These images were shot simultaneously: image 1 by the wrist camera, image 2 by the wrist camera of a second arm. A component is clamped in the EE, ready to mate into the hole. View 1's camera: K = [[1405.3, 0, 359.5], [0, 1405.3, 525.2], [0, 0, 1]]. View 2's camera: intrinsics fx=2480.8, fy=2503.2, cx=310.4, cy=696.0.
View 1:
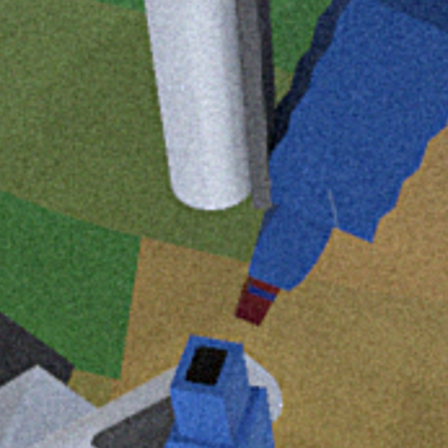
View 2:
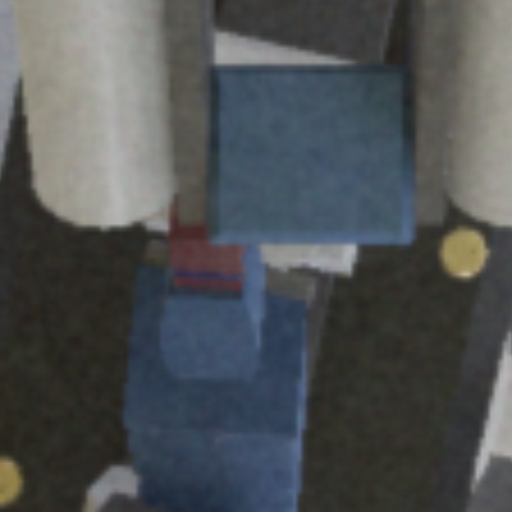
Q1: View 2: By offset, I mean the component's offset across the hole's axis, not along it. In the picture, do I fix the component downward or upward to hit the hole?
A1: Fix it upward in the picture.
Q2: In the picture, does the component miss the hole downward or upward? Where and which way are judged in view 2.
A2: It misses downward in the picture.
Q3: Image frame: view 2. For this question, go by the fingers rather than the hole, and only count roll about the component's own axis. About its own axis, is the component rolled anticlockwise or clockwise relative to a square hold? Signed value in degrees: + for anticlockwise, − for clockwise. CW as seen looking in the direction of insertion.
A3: -10
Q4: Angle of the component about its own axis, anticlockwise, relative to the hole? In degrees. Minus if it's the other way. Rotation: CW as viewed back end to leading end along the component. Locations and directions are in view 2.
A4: 4
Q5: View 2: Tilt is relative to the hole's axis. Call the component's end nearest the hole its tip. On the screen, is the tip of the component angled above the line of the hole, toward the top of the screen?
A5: Yes
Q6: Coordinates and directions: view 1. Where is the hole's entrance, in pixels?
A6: [206, 365]
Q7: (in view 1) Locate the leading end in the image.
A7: [250, 306]
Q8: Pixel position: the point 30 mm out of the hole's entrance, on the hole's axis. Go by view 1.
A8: [166, 157]
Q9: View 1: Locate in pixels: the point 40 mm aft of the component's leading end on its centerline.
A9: [391, 49]
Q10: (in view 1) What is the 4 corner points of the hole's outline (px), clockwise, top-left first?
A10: [197, 344], [229, 350], [215, 386], [183, 381]
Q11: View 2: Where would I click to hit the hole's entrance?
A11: [310, 160]
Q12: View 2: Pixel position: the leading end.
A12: [205, 218]
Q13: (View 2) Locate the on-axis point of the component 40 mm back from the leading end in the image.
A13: [222, 424]
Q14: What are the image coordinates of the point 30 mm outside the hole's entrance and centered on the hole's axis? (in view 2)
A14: [310, 165]
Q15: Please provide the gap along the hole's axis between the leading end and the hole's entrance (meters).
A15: 0.0031 m
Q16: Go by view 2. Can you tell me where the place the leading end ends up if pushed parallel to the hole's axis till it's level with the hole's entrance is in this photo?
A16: [203, 218]
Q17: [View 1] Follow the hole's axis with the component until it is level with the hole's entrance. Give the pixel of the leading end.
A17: [253, 325]
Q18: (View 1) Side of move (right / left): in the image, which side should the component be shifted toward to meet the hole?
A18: Left
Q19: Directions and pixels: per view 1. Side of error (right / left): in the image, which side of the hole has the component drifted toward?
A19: Right
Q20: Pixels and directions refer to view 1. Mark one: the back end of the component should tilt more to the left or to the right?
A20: left
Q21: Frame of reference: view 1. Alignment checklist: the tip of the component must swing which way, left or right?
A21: right
